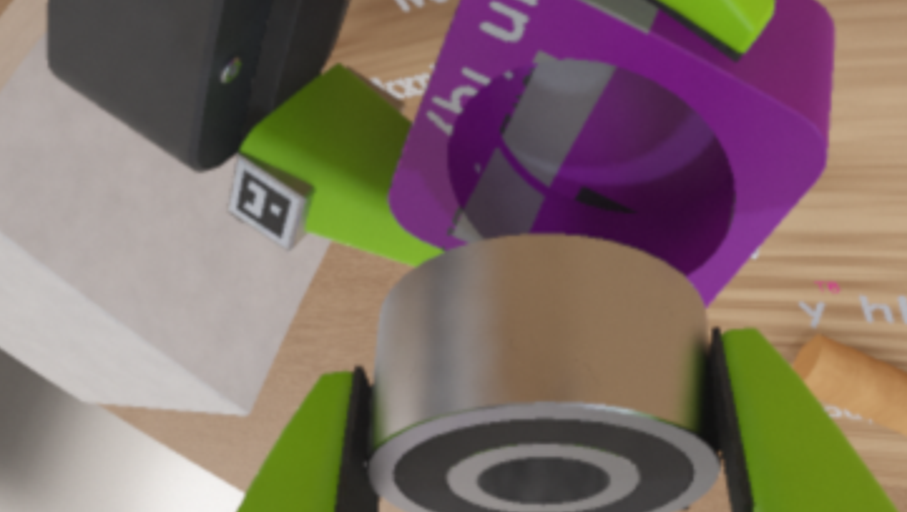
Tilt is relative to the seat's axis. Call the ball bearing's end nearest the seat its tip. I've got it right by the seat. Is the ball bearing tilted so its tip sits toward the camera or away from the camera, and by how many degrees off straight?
Tip toward the camera, 7.5°
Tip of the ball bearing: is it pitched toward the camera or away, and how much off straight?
Toward, 7.5°
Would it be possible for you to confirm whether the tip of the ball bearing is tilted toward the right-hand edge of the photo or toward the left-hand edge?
It is tilted toward the left-hand edge.
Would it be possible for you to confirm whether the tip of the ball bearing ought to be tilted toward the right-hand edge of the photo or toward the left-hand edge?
It ought to be tilted toward the right-hand edge.
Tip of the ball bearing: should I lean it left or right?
Right.
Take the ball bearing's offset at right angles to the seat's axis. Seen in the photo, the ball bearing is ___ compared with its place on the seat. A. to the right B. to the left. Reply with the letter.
A
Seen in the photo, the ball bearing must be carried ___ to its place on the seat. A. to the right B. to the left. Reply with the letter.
B
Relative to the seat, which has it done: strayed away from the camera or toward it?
away
